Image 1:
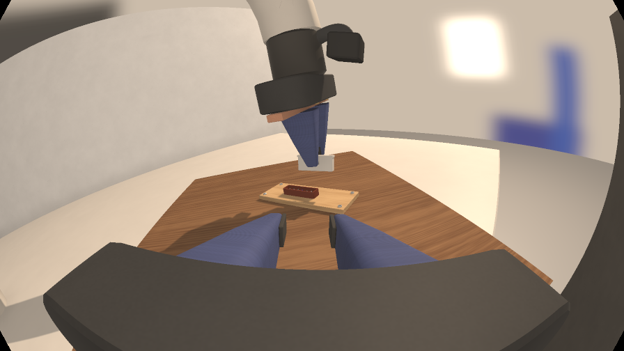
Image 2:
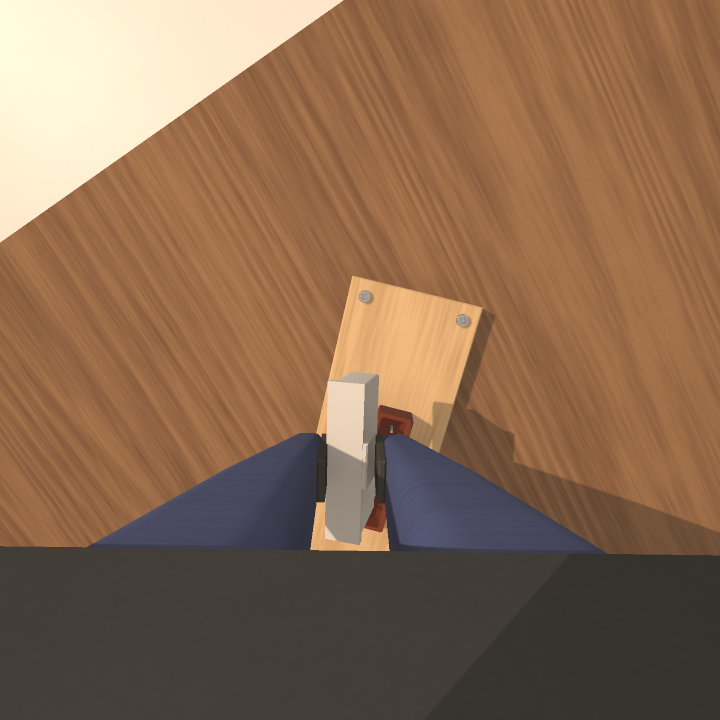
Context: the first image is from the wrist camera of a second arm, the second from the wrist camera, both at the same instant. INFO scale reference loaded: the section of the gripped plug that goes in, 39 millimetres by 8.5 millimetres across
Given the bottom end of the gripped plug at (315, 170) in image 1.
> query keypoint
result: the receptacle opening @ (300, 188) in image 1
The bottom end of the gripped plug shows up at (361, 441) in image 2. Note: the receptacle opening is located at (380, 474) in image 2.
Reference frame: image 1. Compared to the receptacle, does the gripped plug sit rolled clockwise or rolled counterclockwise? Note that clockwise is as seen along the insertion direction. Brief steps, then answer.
Across its leading end, its midline runs from (299, 169) to (333, 171)
Matched to the receptacle, that would run from (301, 169) to (331, 171)
So it's rolled about 12° counterclockwise
Answer: Counterclockwise
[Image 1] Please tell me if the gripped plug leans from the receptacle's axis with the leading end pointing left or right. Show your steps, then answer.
Leading end at (315, 170)
10 mm back along its center line: (315, 161)
If it were straight, that would be at (314, 161)
The difference has a component of 1.1 px right
At about 0.92 px/mm, that's 1.1 / 0.92 = 1.2 mm
Its rear end leans asin(1.2 / 10) = 7° that way, so its leading end points left
Answer: Left
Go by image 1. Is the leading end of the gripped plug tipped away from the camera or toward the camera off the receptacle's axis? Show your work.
If it were straight, the gripped plug would be seen about 72° from end-on
It's seen about 81° from end-on
Its rear end leans 81 - 72 = 9° away from the camera, so its leading end points toward the camera
Answer: Toward
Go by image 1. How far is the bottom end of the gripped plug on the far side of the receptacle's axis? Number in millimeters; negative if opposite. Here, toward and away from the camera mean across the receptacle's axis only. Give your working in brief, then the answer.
Image 1: leading end at (315, 170), receptacle at (300, 188)
Image 2: leading end at (361, 441), receptacle at (380, 474)
Let g be the gap along the axis, d the offset away from image 1's camera, and s the offset to the right in image 1
s ≈ 20.4 mm
In image 1 it looks 16.7 mm out along the axis: 0.93 g + 0.37 d - 0.02 s = 16.7
In image 2 it looks -5.7 mm across the axis (right is positive): -0.91 d - 0.42 s = -5.7
Solving: g = 19.6 mm, d = -3.2 mm
Answer: -3.2
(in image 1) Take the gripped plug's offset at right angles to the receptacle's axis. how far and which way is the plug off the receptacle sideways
20.4 mm right
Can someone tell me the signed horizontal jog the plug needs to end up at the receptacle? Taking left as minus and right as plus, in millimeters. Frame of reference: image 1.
-20.4 mm
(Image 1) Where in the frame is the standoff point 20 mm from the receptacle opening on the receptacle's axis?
(297, 171)
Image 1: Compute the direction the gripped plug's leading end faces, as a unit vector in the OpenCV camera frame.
[0.02, 0.99, 0.17]
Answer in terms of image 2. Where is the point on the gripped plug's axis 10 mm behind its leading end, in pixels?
(351, 454)
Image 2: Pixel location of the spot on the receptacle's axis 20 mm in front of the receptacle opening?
(378, 507)
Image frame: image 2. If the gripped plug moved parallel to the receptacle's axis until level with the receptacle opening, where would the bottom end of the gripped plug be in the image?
(366, 417)
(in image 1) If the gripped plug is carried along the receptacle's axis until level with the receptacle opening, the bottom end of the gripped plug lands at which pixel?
(318, 186)
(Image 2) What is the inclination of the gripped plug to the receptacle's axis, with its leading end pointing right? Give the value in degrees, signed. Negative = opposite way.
11
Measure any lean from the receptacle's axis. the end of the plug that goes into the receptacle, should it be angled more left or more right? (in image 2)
left
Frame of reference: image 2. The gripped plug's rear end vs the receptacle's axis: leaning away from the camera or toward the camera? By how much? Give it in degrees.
2 degrees toward
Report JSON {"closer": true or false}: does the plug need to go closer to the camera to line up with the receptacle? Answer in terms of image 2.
{"closer": false}
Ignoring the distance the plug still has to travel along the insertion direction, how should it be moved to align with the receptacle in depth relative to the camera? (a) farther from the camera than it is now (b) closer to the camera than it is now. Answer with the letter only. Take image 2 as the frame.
a
